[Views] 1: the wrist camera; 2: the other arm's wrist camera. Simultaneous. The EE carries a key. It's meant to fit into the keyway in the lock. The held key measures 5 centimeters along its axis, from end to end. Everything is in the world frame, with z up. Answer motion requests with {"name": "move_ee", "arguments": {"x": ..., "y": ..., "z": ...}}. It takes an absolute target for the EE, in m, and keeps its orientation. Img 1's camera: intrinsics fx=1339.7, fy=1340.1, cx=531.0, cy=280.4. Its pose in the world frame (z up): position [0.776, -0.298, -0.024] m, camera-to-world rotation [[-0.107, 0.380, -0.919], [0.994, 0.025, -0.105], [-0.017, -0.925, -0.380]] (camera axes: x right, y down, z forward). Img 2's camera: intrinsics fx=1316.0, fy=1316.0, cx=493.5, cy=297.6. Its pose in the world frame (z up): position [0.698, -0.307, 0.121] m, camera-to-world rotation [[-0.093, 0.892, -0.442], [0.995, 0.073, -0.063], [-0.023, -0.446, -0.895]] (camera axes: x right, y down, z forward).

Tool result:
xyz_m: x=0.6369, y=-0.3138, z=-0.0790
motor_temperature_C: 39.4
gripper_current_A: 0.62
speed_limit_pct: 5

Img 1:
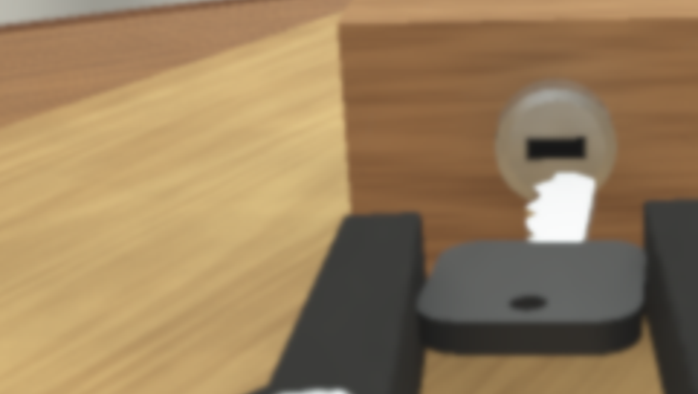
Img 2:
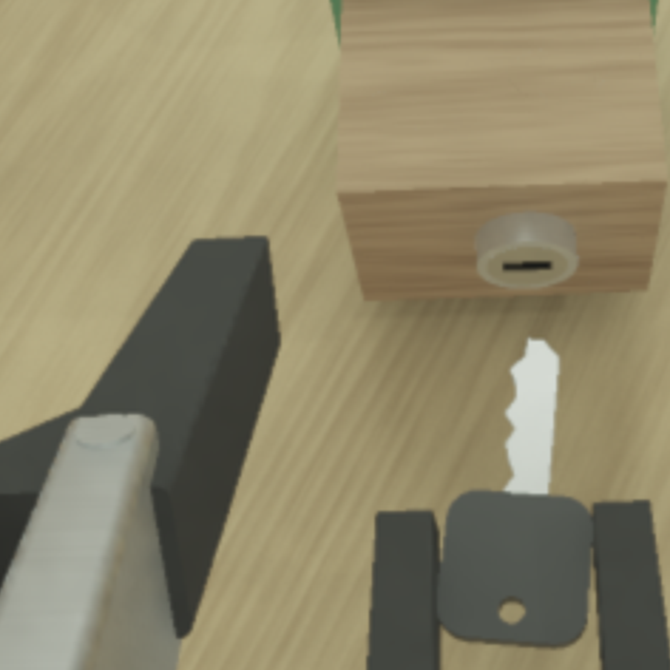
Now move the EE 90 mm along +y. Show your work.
Now at x=0.6369, y=-0.3138, z=-0.0790
Move by x=0.0000, y=0.0900, z=0.0000
x: 0.6369 + 0.0000 = 0.6369
y: -0.3138 + 0.0900 = -0.2238
z: -0.0790 + 0.0000 = -0.0790
Answer: {"name": "move_ee", "arguments": {"x": 0.6369, "y": -0.2238, "z": -0.0790}}

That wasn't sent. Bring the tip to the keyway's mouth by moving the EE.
{"name": "move_ee", "arguments": {"x": 0.6226, "y": -0.3164, "z": -0.0784}}
